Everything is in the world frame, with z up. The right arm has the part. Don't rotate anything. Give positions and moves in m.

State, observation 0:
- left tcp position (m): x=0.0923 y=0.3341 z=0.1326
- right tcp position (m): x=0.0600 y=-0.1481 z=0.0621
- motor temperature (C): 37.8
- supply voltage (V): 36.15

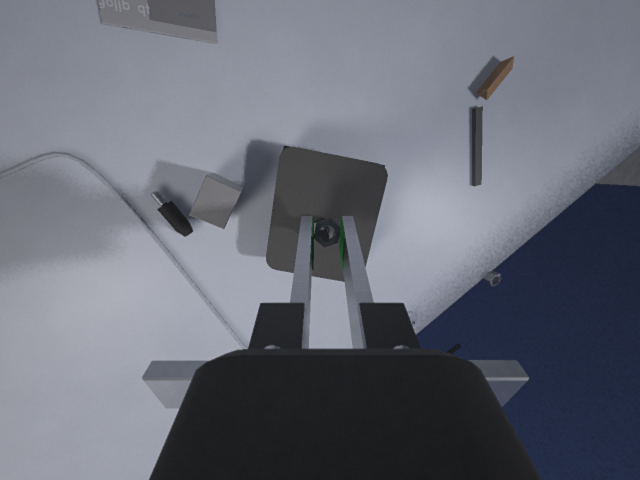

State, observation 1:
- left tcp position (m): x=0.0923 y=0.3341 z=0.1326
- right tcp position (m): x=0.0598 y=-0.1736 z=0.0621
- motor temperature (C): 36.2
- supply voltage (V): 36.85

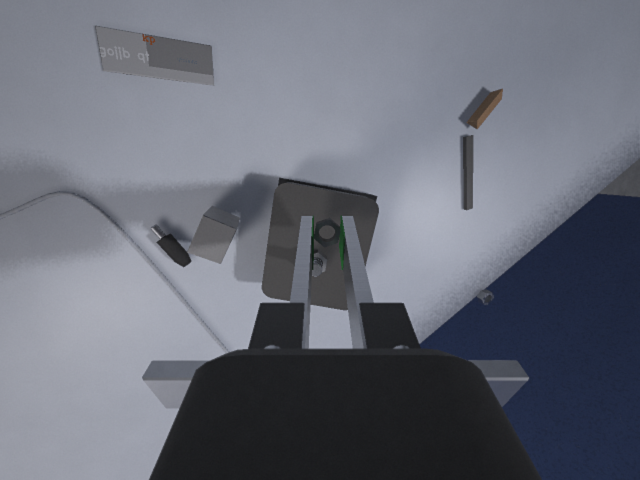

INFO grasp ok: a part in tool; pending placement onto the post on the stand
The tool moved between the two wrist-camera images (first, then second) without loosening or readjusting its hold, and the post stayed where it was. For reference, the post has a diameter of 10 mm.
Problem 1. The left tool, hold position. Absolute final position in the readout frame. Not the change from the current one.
x=0.0923 y=0.3341 z=0.1326

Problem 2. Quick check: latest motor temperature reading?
36.2 C
